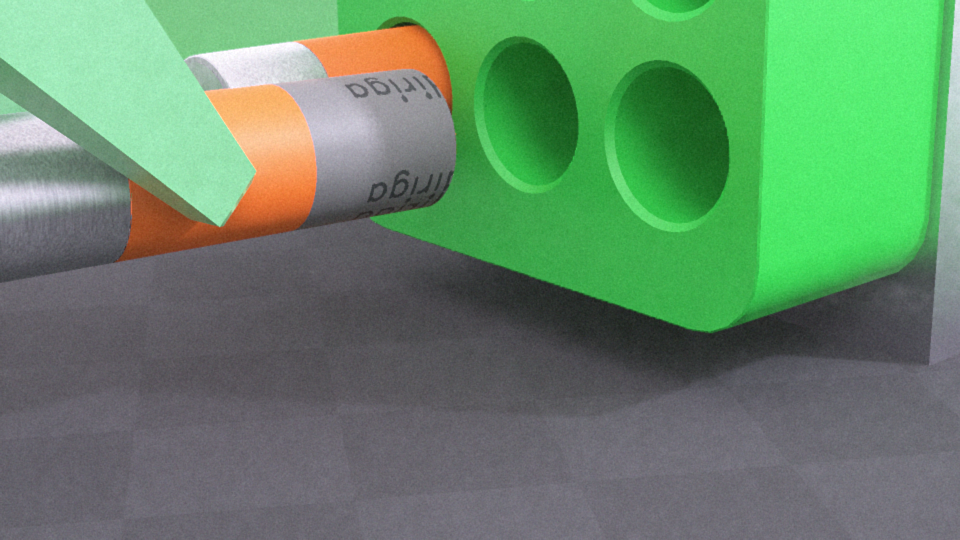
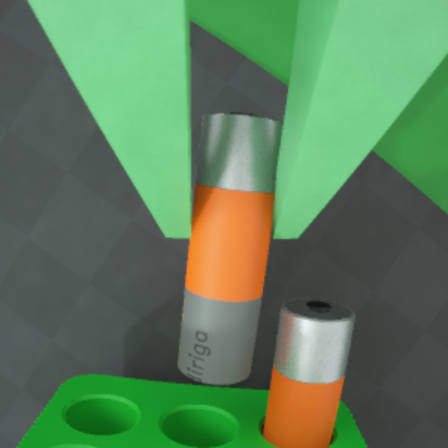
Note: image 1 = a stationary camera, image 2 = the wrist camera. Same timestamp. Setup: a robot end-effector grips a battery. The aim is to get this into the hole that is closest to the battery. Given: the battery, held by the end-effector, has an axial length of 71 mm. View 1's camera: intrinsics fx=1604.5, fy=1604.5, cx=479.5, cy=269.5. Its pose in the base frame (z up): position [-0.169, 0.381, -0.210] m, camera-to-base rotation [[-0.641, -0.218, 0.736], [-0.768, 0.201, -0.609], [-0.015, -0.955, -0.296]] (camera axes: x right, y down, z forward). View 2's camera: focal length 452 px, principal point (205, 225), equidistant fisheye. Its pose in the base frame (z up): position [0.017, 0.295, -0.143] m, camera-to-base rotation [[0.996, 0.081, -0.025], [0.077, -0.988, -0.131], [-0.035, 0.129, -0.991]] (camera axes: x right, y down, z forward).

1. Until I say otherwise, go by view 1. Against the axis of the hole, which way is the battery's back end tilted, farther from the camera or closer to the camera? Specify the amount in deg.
Farther, 1.1 degrees

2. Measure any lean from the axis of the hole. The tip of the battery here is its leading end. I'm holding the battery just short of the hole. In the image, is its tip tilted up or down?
Down

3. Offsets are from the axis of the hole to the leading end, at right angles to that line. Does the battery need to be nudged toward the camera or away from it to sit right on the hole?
Toward it

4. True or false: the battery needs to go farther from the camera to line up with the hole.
False
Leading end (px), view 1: (415, 138)
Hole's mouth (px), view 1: (524, 115)
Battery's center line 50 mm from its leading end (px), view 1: (109, 183)
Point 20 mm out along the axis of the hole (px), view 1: (423, 134)
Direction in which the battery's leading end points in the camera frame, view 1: [0.79, -0.17, 0.60]
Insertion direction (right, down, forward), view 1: [0.77, -0.20, 0.61]
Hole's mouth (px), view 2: (199, 424)
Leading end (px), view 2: (214, 367)
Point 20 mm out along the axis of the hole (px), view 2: (204, 366)
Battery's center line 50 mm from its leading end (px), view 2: (234, 194)
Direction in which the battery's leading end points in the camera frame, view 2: [-0.10, 0.98, 0.16]
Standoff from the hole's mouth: 19.3 mm
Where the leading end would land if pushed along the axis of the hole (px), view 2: (208, 423)
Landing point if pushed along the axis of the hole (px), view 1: (512, 119)
